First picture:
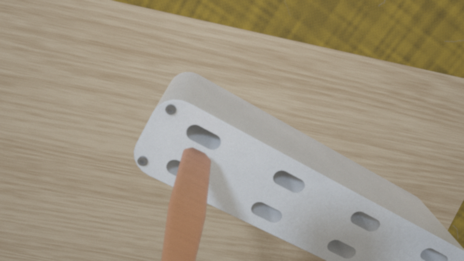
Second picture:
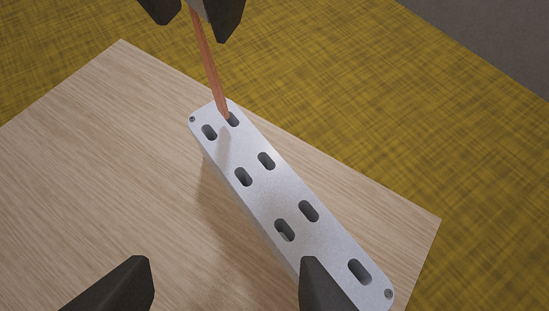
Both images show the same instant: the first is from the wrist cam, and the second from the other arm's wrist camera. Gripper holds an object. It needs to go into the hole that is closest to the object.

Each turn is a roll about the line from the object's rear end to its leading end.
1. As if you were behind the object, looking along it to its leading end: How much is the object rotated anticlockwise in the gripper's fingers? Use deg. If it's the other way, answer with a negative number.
-27

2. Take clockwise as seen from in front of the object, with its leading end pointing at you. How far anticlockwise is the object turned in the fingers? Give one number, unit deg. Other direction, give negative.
27

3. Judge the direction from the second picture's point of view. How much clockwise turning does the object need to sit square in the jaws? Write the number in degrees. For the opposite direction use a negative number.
-27

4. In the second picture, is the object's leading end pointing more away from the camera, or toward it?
Away

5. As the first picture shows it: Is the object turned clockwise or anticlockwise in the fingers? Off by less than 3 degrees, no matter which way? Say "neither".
Clockwise
